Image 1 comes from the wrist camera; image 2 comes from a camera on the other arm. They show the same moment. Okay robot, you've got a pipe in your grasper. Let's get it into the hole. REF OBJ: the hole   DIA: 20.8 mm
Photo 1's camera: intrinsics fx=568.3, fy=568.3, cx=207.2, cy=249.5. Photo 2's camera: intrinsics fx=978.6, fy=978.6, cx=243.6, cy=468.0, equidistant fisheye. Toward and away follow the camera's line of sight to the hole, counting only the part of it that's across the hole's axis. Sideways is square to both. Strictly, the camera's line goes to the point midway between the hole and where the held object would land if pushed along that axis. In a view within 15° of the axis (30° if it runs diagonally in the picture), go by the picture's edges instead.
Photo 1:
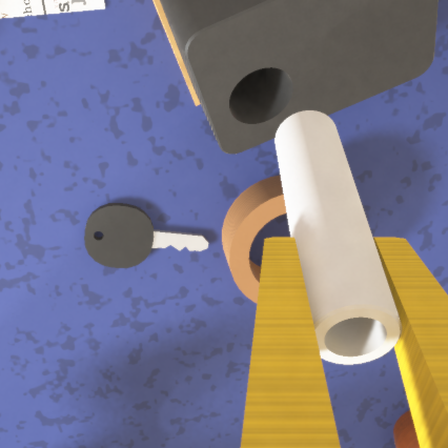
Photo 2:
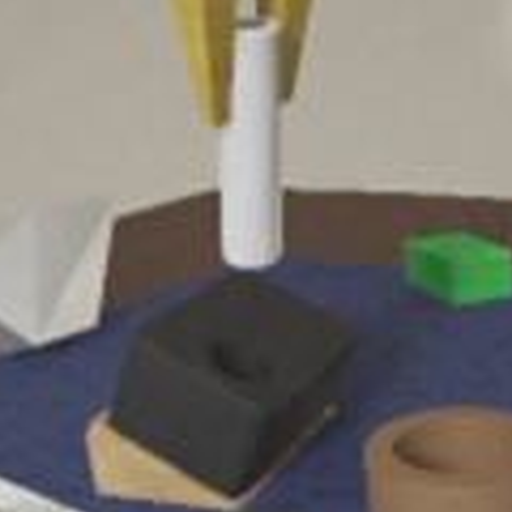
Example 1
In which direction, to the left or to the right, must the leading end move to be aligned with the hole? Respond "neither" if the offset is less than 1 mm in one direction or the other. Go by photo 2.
right

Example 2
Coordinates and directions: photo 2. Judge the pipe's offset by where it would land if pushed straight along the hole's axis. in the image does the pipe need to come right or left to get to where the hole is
right

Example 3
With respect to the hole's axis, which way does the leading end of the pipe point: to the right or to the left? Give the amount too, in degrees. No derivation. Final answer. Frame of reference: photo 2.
right, 18°

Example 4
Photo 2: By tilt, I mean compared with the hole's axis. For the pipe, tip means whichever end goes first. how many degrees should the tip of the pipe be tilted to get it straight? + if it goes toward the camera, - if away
+7°

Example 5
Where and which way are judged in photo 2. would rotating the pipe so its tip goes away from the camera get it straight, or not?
no

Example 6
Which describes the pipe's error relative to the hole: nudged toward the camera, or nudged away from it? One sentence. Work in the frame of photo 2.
It's nudged away from the camera.

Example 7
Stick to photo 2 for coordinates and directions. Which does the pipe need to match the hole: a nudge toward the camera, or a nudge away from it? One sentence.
It needs a nudge toward the camera.
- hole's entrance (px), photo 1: (261,97)
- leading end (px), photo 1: (306,138)
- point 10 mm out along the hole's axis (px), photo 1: (272,117)
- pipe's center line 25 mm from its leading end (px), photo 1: (320,195)
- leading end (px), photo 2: (251,253)
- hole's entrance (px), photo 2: (239,361)
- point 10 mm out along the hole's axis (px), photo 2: (250,333)
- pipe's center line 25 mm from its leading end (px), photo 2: (250,172)
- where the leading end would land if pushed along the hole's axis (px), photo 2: (219,342)
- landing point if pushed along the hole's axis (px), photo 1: (266,69)
